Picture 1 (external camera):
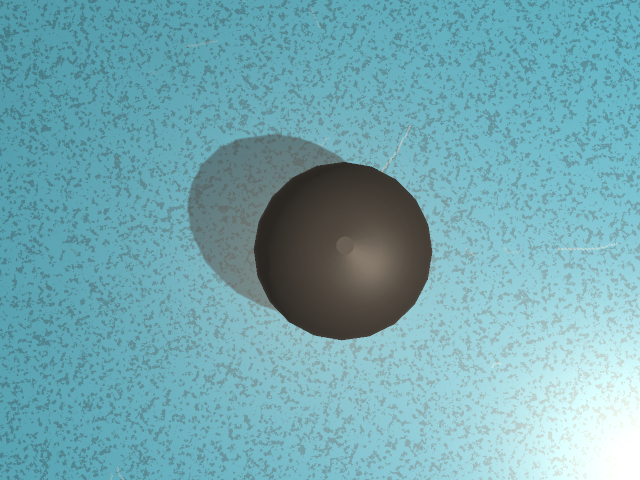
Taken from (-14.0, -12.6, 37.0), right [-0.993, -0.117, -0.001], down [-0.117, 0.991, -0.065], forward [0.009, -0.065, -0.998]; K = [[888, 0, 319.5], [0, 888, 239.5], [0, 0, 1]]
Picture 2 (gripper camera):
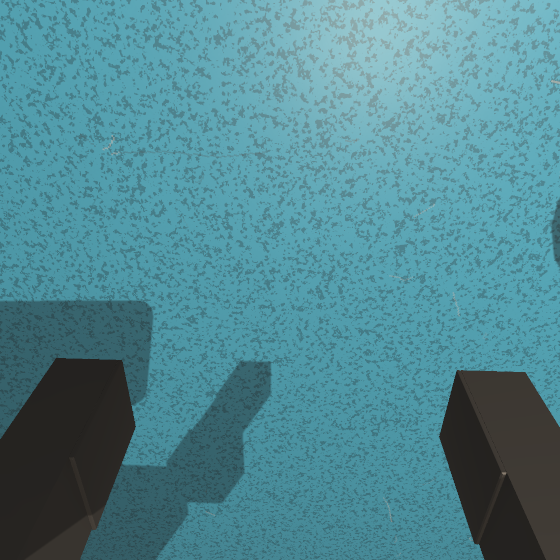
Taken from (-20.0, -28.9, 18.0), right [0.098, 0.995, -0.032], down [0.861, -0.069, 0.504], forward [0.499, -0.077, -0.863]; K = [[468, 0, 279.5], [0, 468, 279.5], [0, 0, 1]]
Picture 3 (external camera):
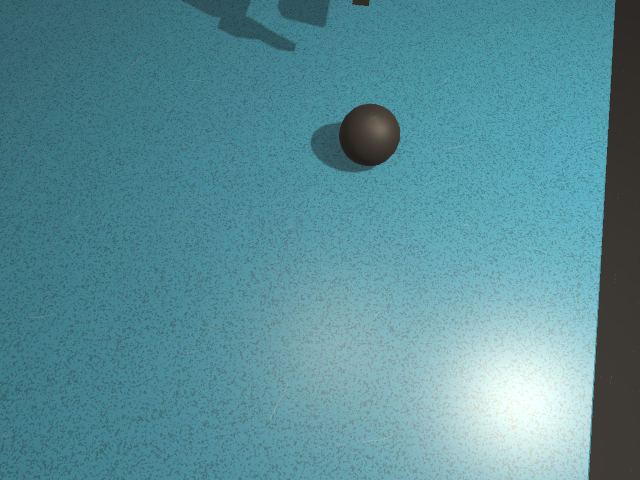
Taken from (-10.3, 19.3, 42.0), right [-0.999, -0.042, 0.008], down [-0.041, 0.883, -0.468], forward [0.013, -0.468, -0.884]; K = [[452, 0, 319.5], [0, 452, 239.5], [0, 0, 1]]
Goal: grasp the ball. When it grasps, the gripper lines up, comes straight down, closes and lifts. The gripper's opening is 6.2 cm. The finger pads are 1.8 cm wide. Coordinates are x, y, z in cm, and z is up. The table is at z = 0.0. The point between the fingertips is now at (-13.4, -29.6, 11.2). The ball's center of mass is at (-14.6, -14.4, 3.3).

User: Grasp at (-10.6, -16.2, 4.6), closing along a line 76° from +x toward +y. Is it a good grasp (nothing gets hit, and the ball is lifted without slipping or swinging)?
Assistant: No
